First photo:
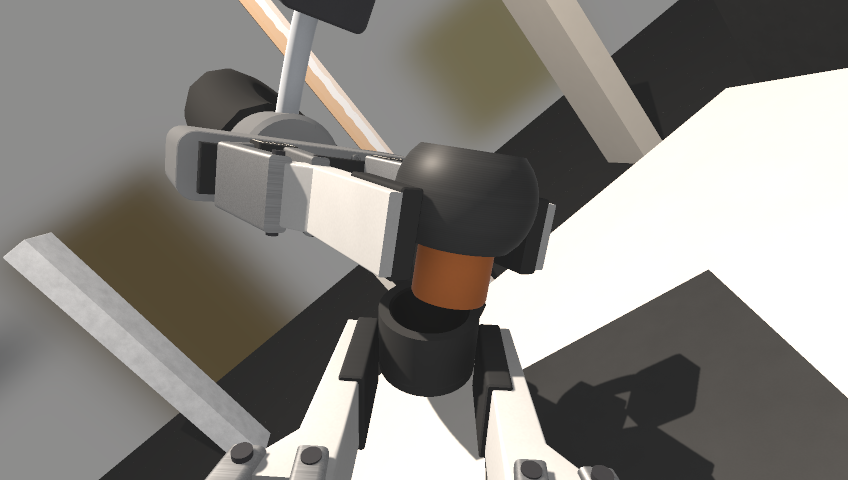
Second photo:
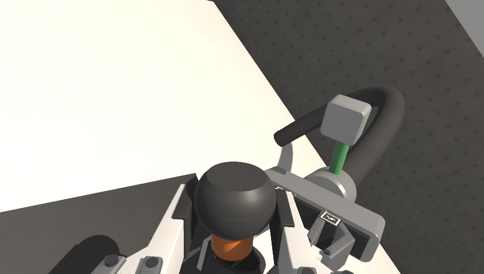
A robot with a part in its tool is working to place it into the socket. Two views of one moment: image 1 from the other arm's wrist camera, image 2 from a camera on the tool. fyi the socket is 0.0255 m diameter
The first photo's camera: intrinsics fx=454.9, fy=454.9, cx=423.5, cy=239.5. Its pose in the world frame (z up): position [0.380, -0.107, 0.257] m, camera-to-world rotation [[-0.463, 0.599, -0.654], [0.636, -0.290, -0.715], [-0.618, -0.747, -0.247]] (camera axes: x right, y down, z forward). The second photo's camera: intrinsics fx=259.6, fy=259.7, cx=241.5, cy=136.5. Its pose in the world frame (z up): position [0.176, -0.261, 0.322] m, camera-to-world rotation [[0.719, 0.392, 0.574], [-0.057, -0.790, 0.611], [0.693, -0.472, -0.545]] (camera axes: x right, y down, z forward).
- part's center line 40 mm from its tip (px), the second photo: (236, 188)
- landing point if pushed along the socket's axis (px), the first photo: (447, 305)
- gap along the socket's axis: 3.7 mm
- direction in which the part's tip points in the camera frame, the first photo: [-0.15, 0.97, 0.20]
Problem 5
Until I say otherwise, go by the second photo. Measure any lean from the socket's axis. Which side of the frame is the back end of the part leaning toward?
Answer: Left
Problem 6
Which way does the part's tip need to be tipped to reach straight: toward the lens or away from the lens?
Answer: Toward the lens, by 13°.
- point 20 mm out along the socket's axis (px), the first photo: (432, 255)
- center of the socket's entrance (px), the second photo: (239, 255)
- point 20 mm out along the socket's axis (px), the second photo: (249, 226)
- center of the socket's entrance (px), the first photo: (429, 307)
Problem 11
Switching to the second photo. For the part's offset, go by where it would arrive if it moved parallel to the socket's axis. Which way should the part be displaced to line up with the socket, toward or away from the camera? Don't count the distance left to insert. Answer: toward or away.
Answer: toward
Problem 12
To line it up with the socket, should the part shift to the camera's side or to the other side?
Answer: the camera's side
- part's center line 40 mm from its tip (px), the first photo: (468, 176)
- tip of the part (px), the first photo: (448, 296)
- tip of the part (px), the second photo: (231, 245)
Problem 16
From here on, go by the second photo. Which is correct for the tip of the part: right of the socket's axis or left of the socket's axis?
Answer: left
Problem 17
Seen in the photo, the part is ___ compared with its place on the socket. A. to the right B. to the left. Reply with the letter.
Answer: B
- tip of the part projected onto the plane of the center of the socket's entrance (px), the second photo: (230, 250)
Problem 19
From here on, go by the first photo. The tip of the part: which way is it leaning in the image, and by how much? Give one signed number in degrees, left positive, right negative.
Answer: 5°
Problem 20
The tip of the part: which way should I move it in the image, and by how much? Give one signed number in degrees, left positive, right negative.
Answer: -5°
